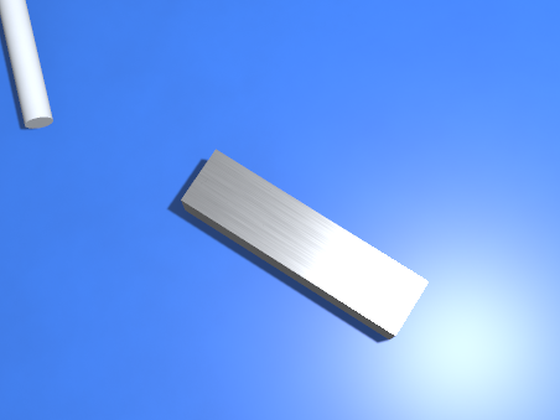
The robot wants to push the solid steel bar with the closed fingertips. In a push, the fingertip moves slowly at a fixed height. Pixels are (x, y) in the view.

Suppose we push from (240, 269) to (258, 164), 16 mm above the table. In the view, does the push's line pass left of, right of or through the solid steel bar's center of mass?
Left of it

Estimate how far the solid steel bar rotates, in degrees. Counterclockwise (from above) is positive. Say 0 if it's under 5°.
-34
